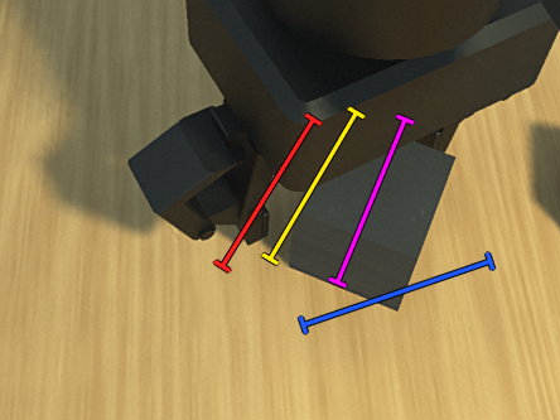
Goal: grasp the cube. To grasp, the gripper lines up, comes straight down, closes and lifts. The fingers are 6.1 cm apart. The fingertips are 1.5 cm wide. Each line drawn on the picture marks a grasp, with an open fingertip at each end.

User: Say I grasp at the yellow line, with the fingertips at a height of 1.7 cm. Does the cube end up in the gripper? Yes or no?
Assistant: Yes
